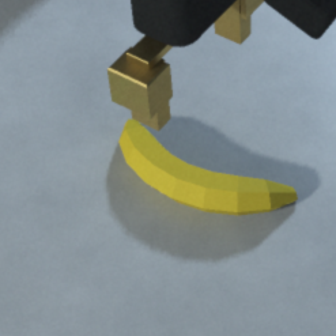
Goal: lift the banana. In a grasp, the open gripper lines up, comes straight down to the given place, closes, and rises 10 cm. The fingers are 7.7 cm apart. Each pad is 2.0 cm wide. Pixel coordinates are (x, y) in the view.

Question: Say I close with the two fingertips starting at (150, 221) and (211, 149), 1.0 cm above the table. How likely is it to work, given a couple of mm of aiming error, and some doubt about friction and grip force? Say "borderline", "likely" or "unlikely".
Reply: likely
